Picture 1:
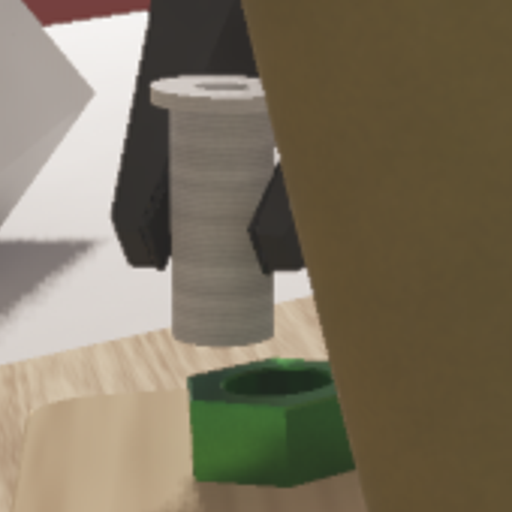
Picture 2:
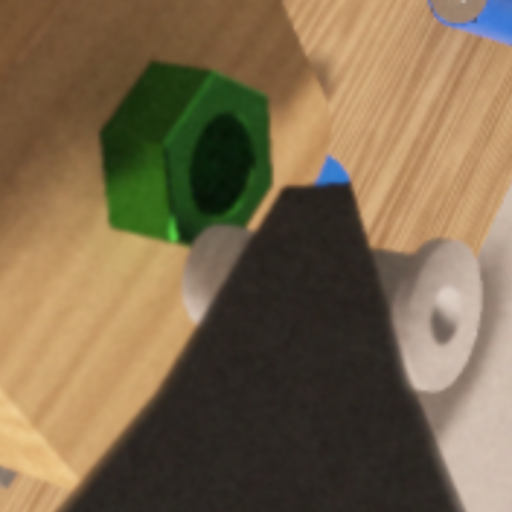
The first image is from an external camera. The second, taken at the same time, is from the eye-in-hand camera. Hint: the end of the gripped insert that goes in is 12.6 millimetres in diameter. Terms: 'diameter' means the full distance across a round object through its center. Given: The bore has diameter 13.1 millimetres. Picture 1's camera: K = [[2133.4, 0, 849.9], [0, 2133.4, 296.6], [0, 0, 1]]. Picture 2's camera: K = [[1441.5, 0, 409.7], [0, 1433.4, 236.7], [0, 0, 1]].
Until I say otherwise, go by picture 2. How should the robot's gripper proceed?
Swing the gripped insert's tail end 2.9° down in the image, pivoting on its leading end. Move the gripped insert 13.5 mm up in the image and 1.8 mm farther from the camera. Then slide it straight in.
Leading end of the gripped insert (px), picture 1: (223, 334)
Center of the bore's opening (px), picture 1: (278, 380)
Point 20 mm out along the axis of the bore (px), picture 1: (268, 222)
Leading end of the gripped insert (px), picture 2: (215, 276)
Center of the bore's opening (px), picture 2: (223, 166)
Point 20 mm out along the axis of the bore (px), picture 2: (362, 192)
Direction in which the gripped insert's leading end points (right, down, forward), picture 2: [-0.86, -0.12, 0.49]
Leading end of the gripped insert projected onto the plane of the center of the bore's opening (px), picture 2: (192, 270)
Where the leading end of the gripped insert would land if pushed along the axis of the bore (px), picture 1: (225, 359)
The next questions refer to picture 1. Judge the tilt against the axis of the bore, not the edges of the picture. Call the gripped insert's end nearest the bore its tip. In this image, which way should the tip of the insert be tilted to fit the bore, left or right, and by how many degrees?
Right, 3.1 degrees
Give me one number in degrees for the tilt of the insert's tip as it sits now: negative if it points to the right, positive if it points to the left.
+3.1°
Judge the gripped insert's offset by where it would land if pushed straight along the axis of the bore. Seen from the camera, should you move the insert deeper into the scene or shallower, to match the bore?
Shallower
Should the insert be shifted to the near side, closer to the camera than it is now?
Yes
